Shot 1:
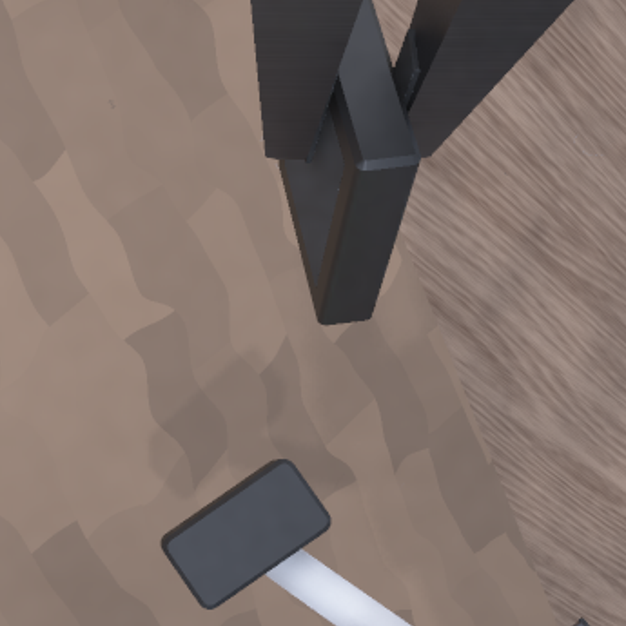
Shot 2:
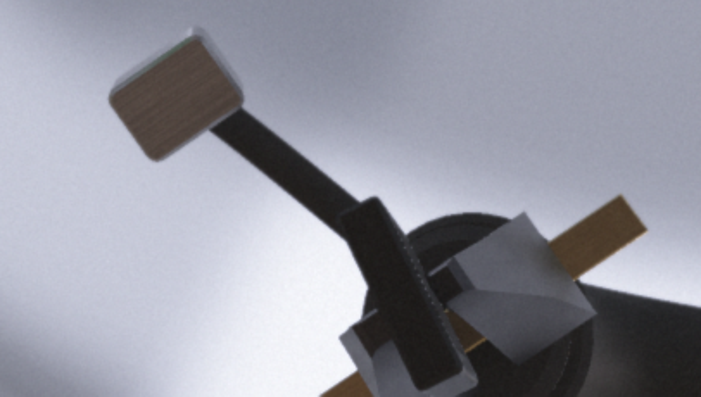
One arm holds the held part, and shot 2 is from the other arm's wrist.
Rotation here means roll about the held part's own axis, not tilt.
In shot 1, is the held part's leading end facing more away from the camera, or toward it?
away
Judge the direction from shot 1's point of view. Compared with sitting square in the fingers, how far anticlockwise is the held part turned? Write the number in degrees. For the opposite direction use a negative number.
7
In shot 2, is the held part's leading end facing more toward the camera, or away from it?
toward
